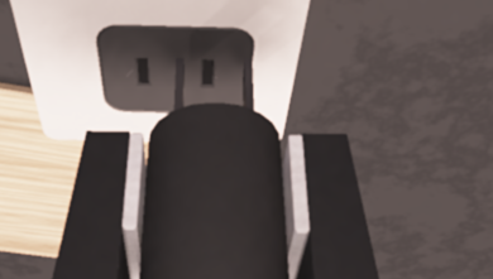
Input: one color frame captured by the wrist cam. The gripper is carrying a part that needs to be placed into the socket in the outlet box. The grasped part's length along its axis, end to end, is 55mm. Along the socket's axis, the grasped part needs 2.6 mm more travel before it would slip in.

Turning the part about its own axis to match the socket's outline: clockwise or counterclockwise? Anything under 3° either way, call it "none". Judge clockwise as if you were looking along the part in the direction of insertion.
none
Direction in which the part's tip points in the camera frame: [0.03, -0.84, 0.54]
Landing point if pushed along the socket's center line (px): [213, 59]

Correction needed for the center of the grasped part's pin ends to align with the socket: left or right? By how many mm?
7.4 mm left

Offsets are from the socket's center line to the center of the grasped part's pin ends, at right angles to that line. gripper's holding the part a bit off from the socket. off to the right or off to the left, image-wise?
to the right
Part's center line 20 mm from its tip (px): [213, 151]
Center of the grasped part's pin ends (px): [213, 69]
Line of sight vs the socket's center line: 46°
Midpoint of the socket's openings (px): [175, 73]

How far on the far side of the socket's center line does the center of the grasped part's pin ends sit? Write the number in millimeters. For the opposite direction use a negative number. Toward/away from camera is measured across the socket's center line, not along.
-3.9

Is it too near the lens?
Yes
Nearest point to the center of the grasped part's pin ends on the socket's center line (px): [174, 82]
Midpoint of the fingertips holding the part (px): [213, 177]
